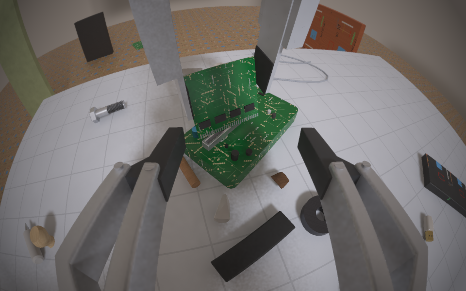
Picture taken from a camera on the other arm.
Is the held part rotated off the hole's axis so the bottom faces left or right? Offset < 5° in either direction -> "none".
right

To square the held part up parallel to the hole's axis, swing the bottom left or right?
left

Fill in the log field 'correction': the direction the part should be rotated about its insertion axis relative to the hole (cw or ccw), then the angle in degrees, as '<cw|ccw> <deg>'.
ccw 24

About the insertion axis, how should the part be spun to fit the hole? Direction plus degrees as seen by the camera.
CCW 24°

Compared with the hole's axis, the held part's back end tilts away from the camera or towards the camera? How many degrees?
8° away

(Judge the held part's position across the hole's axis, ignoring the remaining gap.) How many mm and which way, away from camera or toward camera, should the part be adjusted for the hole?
7 mm away from the camera.

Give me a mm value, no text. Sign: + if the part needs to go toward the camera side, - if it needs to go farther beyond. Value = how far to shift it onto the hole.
-7

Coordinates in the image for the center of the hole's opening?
(229, 123)

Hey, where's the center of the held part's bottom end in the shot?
(230, 126)

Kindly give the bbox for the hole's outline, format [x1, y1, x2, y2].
[205, 106, 250, 143]

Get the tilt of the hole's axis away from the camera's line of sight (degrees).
45

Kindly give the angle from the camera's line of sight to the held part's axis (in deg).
53

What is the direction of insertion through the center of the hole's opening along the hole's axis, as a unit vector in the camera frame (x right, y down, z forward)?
[-0.03, 0.63, 0.78]

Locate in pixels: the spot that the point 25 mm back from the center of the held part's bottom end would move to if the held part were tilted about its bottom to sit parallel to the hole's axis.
(230, 105)

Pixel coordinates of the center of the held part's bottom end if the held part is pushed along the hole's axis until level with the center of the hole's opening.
(229, 128)
